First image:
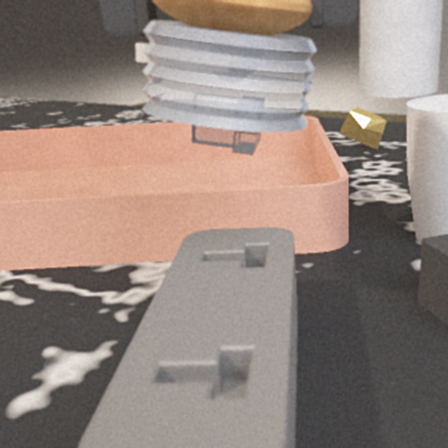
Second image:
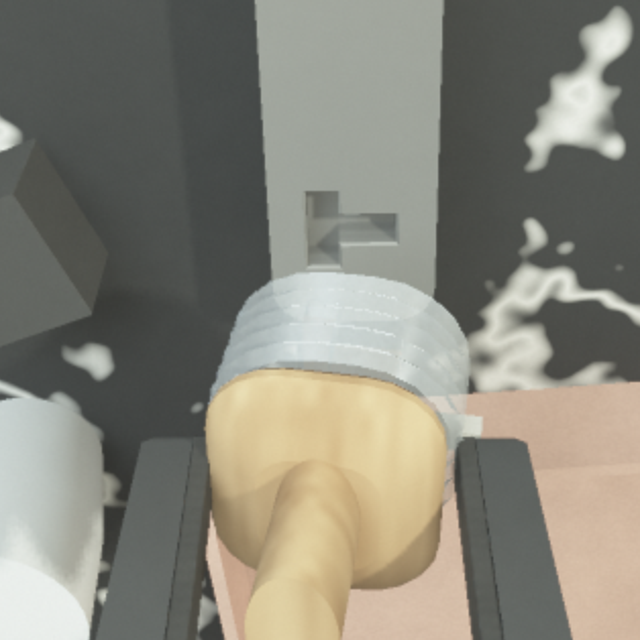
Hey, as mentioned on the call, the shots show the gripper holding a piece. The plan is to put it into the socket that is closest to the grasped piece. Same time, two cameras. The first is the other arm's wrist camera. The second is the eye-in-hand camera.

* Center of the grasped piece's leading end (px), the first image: [225, 145]
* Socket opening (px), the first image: [234, 255]
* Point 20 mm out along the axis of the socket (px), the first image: [226, 159]
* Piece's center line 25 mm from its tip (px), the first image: [235, 5]
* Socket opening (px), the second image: [351, 230]
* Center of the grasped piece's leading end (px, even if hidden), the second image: [356, 339]
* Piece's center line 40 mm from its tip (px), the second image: [303, 583]
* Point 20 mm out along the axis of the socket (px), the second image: [353, 314]
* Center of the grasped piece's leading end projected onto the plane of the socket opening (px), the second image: [353, 244]
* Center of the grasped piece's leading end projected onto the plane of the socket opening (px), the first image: [234, 251]
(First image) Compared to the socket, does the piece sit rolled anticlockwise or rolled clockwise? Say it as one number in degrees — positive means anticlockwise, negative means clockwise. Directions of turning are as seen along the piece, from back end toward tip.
-2
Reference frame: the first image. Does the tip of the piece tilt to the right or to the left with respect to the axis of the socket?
Left
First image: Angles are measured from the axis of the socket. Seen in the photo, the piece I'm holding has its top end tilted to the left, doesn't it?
No
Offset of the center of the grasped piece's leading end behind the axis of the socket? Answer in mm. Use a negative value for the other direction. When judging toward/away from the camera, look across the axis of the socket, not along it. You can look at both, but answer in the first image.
2.5
